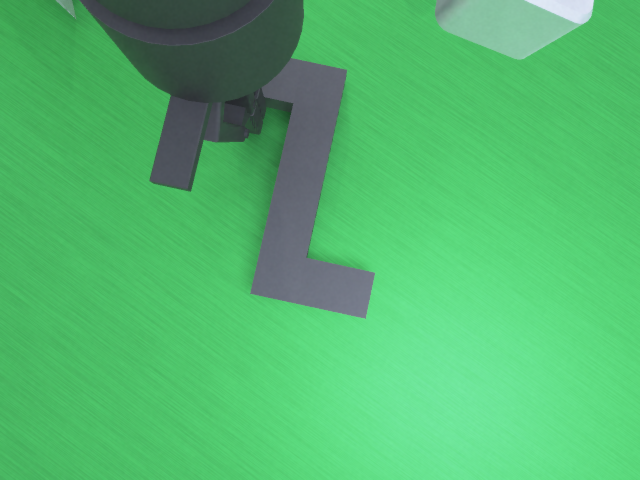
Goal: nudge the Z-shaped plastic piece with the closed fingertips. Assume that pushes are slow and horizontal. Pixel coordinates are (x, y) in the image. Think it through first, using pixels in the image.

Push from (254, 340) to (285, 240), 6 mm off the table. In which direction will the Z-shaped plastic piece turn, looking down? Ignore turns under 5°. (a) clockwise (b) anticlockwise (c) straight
Center of mass: (300, 182)
Looking along the push, its line passes 1 mm right of the center of mass.
That leaves almost no lever to turn it.
Answer: c
